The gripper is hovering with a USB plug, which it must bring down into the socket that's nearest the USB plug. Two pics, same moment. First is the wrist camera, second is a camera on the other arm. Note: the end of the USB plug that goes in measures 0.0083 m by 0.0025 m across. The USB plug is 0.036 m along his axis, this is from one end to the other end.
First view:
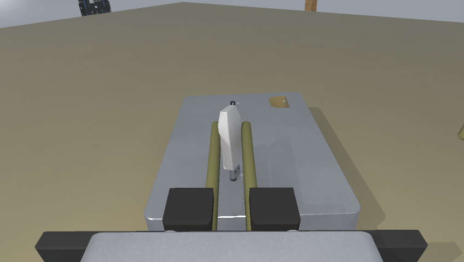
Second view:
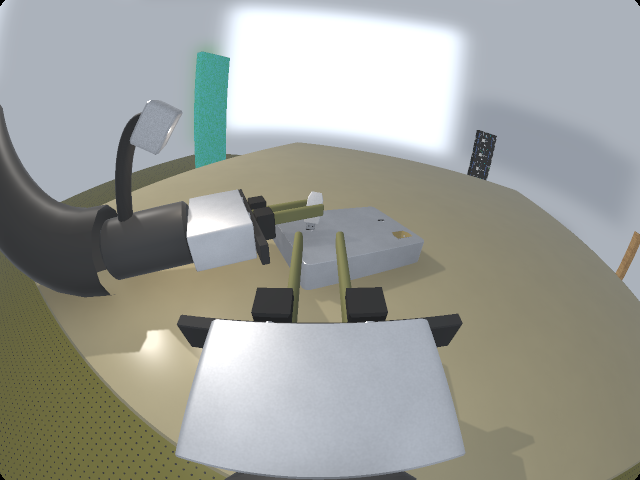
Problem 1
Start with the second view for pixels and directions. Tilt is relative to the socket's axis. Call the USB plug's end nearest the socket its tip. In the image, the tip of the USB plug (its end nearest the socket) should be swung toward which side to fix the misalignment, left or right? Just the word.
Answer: right
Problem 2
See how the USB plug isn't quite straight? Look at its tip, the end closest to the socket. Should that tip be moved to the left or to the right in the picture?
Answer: Right
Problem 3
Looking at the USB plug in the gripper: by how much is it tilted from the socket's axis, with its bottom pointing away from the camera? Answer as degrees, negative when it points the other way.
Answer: -7
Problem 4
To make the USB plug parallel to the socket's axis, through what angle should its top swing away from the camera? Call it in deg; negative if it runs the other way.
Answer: -7
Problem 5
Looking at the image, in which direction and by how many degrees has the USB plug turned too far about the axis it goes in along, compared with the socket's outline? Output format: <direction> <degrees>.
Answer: clockwise 25
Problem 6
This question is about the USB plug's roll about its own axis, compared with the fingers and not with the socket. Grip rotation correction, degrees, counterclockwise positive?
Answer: +26°
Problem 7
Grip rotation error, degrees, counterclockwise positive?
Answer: -26°
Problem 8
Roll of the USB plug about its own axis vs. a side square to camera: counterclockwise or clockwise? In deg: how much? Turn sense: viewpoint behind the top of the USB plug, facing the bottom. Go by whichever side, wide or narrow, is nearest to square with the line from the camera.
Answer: Unclear from this view: somewhere between 34° clockwise and 21° counterclockwise. I'd look again from closer, or from another side.
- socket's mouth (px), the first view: (233, 175)
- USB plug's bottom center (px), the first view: (235, 175)
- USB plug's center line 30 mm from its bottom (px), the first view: (229, 121)
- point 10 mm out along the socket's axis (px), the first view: (232, 159)
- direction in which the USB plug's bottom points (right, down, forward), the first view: [0.10, 0.92, 0.38]
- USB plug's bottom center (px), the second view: (310, 228)
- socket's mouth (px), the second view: (310, 228)
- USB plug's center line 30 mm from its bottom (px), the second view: (315, 199)
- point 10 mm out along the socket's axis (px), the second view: (310, 219)
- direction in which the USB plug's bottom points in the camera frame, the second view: [-0.18, 0.91, 0.37]
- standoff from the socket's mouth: 0.6 mm
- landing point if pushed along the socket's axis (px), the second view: (310, 229)
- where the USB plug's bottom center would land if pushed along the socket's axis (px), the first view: (235, 176)
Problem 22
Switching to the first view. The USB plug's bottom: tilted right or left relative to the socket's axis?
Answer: right
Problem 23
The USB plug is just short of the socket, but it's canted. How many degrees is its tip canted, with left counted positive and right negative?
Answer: -3°
